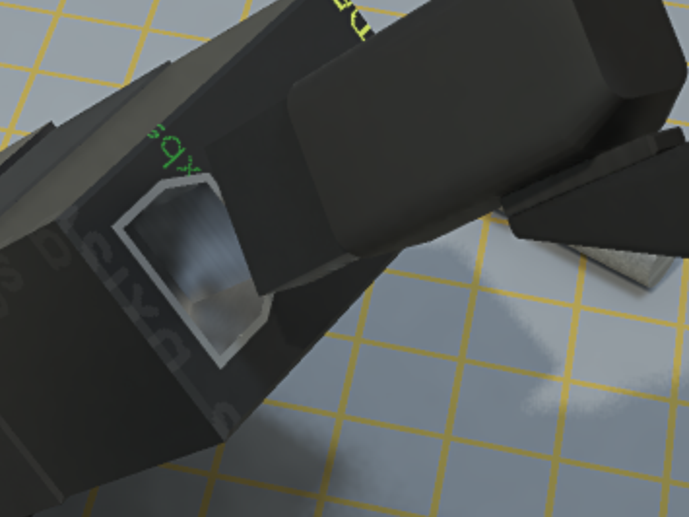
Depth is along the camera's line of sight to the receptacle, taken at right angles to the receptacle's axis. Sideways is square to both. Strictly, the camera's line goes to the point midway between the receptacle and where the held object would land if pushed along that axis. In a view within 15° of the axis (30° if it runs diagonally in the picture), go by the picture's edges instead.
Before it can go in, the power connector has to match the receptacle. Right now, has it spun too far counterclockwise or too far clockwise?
clockwise

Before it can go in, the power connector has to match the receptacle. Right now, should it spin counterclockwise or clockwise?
counterclockwise

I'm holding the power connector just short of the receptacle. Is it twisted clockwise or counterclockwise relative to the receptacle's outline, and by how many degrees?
Clockwise, 24 degrees.

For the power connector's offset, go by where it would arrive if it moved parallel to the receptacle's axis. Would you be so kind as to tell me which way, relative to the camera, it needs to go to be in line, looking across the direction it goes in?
Toward the camera

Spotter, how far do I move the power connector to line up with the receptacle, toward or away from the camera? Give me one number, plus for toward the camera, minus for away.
+5.6 mm

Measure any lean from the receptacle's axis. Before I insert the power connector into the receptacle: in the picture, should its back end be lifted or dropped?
Dropped

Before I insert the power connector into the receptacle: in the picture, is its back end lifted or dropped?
Lifted

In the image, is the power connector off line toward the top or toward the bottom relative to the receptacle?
Toward the top

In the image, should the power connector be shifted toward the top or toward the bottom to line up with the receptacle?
Toward the bottom

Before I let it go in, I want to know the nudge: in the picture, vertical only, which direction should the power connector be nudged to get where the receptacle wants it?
Down
